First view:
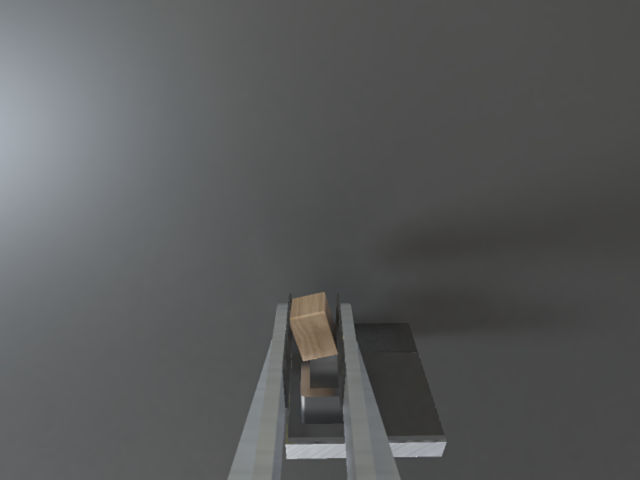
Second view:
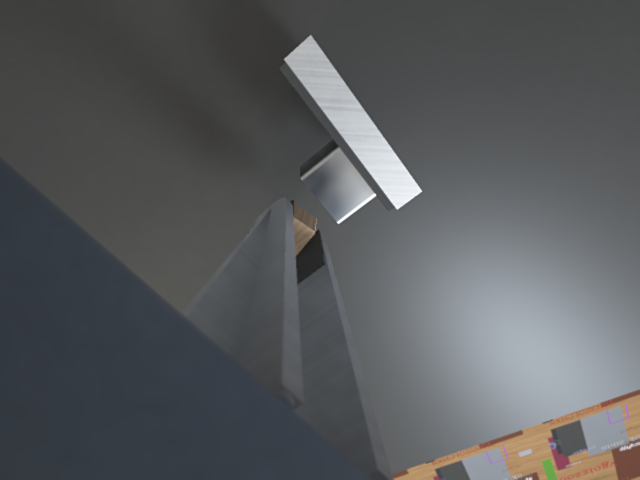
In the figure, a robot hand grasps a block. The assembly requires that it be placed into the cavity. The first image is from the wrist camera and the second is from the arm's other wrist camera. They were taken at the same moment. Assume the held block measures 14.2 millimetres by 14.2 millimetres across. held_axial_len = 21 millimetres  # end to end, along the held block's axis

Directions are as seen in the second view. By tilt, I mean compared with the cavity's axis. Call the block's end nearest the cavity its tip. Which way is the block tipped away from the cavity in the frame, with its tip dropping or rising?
rising
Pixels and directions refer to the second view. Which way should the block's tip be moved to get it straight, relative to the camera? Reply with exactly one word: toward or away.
away
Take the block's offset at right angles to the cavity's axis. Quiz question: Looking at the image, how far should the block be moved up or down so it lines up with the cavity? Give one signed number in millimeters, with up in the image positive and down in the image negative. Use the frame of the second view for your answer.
+4 mm
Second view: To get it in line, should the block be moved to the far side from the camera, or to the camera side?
To the camera side, 3 mm.
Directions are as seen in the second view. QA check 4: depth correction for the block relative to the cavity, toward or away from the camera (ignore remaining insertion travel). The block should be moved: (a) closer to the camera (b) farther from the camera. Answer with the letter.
a
